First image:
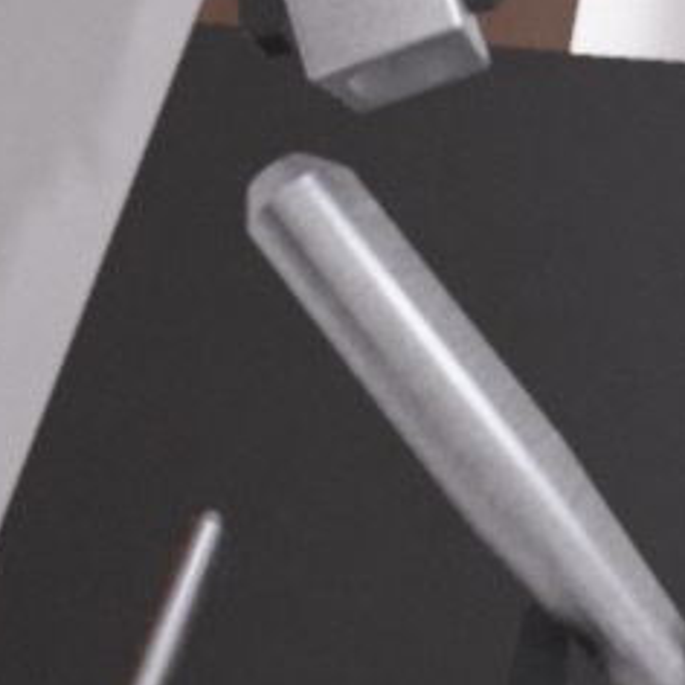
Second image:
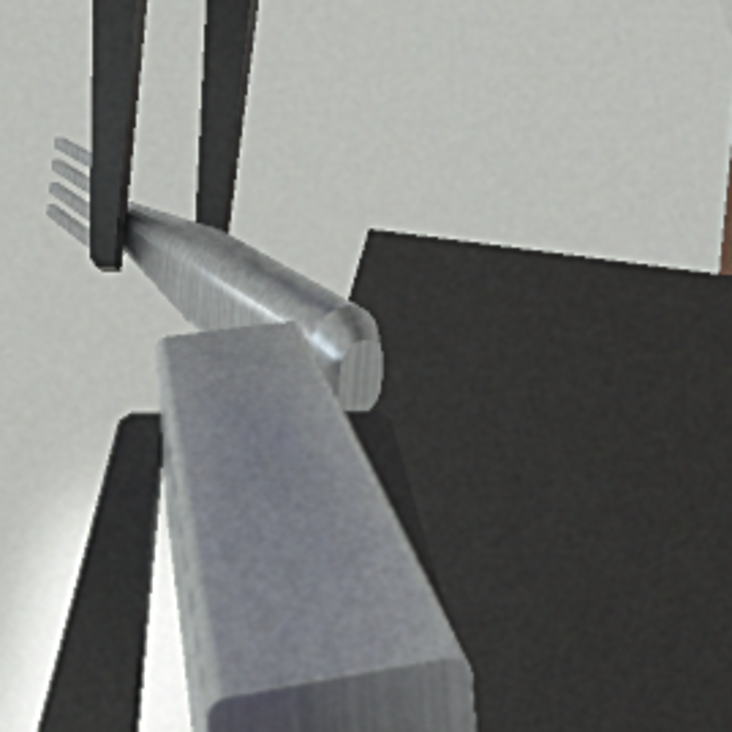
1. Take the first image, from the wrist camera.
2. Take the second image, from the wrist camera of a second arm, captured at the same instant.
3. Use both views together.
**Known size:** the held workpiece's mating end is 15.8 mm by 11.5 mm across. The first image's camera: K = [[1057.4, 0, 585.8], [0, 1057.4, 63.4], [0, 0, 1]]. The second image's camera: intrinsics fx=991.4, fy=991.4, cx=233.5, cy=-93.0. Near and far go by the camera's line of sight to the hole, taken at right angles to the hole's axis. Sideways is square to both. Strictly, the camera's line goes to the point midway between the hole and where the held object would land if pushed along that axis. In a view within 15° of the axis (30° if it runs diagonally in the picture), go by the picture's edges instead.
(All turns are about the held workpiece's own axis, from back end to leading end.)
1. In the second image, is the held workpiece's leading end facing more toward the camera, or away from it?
toward
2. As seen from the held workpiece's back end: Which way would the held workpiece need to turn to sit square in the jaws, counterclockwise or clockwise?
clockwise
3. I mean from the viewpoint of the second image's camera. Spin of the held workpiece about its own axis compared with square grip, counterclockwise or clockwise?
clockwise
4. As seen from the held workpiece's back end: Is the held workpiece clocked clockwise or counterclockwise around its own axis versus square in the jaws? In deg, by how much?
counterclockwise, 11°
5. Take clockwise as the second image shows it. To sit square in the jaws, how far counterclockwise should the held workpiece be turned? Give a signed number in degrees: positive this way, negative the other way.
11
